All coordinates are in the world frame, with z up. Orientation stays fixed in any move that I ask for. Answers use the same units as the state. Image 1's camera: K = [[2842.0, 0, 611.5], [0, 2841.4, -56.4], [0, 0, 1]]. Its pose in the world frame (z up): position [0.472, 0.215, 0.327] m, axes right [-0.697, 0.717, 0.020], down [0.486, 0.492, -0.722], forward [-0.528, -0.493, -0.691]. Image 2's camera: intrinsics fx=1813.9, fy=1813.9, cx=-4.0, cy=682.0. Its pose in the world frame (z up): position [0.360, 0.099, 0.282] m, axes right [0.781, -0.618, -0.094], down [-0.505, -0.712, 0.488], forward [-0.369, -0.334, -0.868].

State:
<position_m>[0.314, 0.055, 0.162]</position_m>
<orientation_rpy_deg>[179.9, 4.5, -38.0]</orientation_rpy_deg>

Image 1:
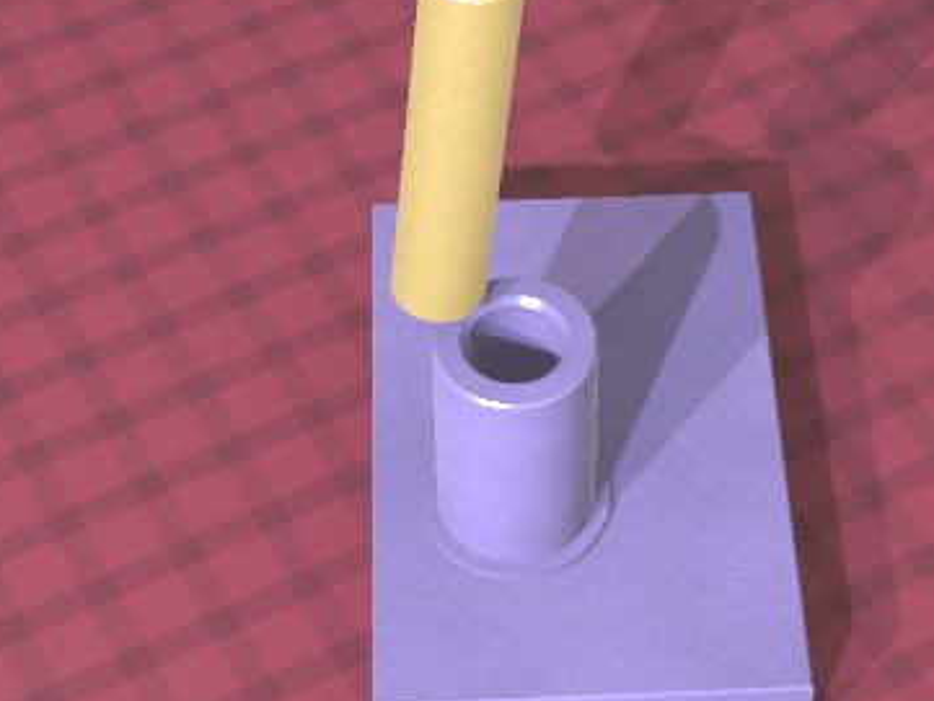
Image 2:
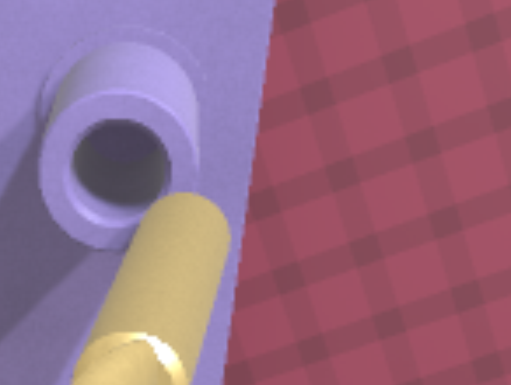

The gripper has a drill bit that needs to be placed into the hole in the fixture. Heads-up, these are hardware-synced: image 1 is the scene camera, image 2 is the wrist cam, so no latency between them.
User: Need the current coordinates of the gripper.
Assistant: [0.314, 0.055, 0.162]

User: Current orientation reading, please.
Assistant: [179.9, 4.5, -38.0]
